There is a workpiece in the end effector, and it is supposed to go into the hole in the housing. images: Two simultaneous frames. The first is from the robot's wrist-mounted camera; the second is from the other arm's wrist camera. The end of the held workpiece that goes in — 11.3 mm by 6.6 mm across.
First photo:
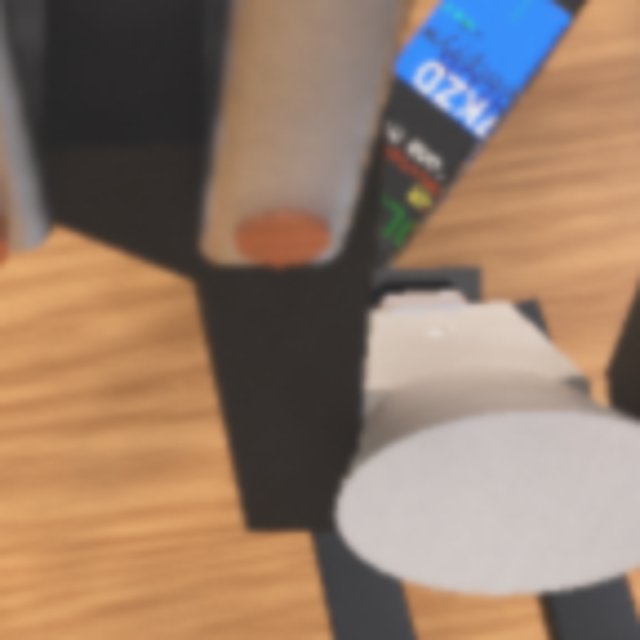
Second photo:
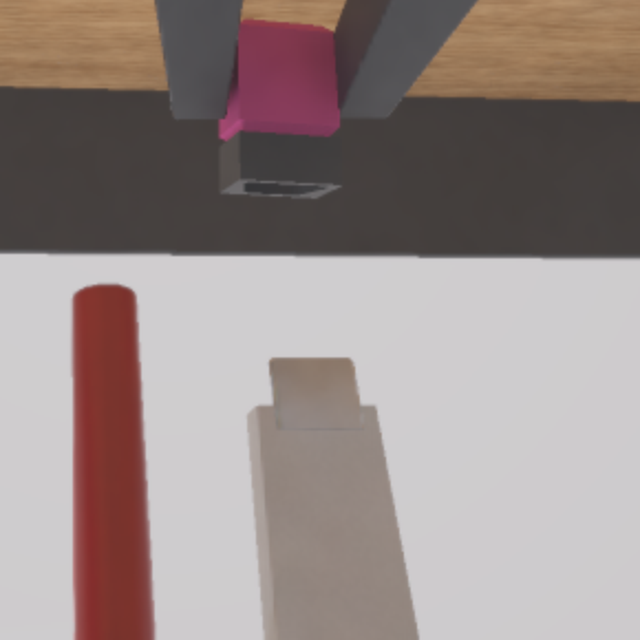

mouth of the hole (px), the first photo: (415, 314)
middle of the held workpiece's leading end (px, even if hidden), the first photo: (422, 326)
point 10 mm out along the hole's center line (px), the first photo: (422, 301)
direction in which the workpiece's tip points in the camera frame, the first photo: [0.00, -0.21, 0.98]
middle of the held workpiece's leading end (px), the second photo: (304, 364)
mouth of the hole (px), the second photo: (279, 189)
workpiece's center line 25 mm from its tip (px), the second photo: (333, 581)
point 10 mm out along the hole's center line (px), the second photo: (281, 260)
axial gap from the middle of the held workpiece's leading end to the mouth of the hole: 23.8 mm
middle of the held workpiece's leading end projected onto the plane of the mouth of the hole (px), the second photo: (298, 183)
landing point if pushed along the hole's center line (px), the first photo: (405, 354)
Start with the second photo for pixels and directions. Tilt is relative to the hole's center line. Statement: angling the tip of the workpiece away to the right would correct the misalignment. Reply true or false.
true
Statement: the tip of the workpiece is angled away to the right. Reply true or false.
false
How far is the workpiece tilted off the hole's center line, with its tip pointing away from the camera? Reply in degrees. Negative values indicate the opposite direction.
15
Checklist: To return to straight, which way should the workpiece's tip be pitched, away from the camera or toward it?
The tip should be pitched 15° toward the camera.
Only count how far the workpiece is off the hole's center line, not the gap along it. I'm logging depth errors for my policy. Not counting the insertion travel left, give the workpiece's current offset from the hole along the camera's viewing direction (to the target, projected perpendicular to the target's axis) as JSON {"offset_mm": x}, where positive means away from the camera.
{"offset_mm": -3.7}
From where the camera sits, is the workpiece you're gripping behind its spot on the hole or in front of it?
In front
